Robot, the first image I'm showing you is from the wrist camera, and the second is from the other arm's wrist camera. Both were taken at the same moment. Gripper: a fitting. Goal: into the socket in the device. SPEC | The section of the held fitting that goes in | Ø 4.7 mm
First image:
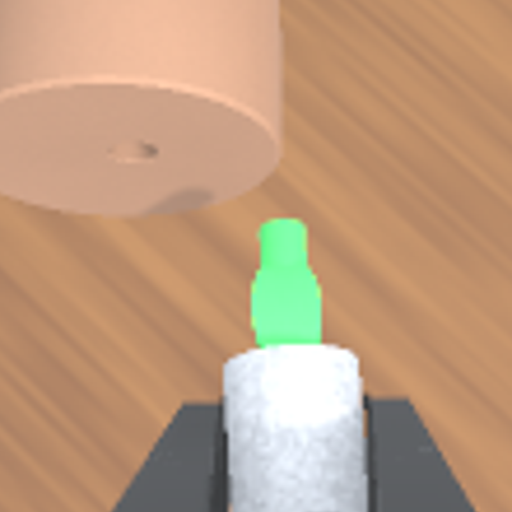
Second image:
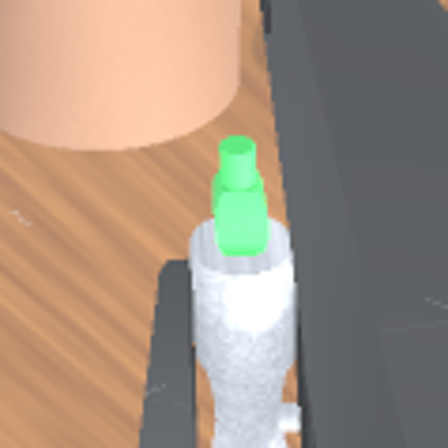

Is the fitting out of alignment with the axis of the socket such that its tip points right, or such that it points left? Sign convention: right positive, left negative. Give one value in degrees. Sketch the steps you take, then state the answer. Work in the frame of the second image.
Tip at (237, 145)
30 mm back along its center line: (245, 339)
If it were straight, that would be at (234, 339)
The difference has a component of 10.7 px right
At about 7.51 px/mm, that's 10.7 / 7.51 = 1.4 mm
Its tail end leans asin(1.4 / 30) = 3° that way, so its tip points left
Final answer: -3
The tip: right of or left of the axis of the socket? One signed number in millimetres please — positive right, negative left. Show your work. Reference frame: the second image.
Tip at (237, 145), socket at (115, 81)
Gap along the axis ≈ 9.0 mm
Pushed straight in, it lands at (238, 82)
Its miss has a component of 122.7 px right
Scale that way ≈ 8.02 px/mm
Offset = 122.7 / 8.02 = 15.3 mm
Final answer: +15.3
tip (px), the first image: (281, 227)
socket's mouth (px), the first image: (133, 152)
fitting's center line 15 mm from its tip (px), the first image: (290, 367)
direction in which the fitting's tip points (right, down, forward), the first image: [-0.07, -0.96, 0.27]
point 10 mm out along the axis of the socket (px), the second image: (116, 150)
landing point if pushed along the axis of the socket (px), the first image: (280, 146)
